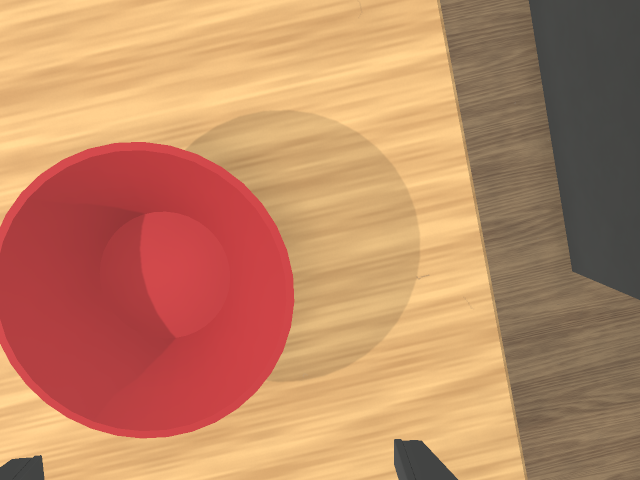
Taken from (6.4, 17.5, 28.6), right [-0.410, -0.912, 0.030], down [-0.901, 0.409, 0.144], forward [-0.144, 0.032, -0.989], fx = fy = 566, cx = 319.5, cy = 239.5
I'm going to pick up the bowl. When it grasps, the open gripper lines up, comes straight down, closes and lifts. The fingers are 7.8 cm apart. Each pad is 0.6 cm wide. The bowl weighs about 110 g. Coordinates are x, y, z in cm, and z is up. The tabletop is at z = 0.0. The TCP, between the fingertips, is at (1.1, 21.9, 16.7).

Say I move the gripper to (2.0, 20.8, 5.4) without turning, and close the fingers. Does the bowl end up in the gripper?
No.
